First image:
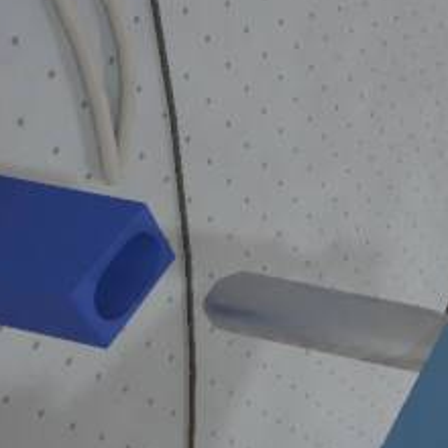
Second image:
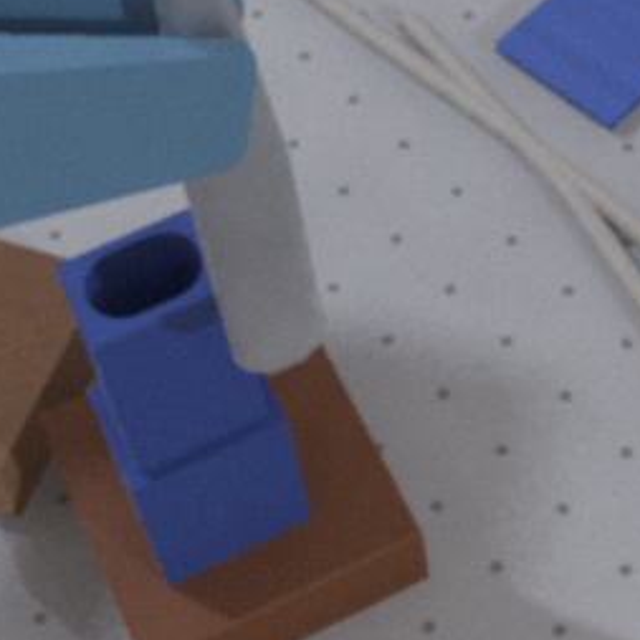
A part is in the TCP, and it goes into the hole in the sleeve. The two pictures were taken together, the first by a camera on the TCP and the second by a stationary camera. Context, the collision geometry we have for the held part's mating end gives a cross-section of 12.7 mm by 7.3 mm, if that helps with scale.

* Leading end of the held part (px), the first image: (214, 296)
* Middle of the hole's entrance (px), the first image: (128, 275)
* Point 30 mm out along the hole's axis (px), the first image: (284, 308)
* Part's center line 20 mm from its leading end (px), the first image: (305, 315)
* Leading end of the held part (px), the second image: (282, 353)
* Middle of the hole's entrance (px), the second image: (143, 274)
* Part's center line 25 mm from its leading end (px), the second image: (256, 249)
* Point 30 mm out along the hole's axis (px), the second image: (101, 146)
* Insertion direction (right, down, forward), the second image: [0.05, 0.62, 0.78]
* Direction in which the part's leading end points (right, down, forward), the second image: [0.05, 0.63, 0.78]
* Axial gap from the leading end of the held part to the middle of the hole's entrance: 1.7 mm
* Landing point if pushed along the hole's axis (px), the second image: (284, 360)
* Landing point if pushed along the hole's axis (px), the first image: (206, 294)
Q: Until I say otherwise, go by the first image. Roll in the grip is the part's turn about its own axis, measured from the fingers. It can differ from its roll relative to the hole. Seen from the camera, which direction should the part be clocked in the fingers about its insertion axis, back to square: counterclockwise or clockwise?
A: clockwise
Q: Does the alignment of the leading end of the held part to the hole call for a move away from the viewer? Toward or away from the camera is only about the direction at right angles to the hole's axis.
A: No
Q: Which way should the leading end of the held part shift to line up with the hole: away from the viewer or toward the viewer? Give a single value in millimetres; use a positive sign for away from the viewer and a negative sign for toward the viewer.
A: -24.3
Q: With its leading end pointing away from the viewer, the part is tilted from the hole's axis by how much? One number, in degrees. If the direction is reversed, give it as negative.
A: +0.4
